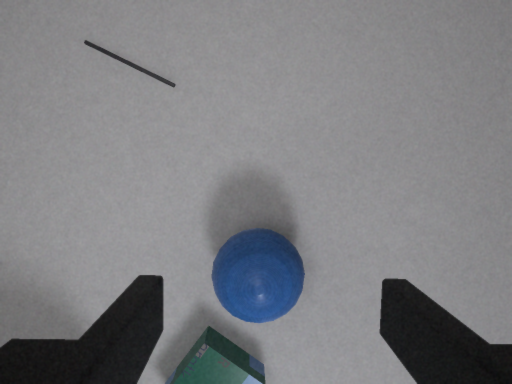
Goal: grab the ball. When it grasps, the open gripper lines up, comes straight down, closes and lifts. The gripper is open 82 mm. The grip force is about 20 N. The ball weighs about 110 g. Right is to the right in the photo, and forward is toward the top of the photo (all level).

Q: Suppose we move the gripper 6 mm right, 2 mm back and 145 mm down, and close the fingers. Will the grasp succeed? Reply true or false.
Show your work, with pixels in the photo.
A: Open fingertips: (214, 234) and (323, 235)
Their height above the table: 40 mm
Way in: clear.
The fingers overlap it by 24 mm from their tips.
They meet a corner or a slope.
That's too steep for friction to hold.
Answer: false

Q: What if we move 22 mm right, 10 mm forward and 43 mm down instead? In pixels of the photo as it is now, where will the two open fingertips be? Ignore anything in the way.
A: (227, 249) and (395, 252)

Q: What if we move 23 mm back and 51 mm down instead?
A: (186, 309) and (345, 311)

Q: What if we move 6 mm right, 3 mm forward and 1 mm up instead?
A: (178, 296) and (396, 299)

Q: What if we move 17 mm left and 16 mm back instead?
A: (118, 344) and (334, 346)

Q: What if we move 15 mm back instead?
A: (163, 343) and (378, 345)

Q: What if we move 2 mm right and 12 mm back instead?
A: (169, 335) and (384, 338)

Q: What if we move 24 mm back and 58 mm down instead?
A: (188, 305) and (342, 307)
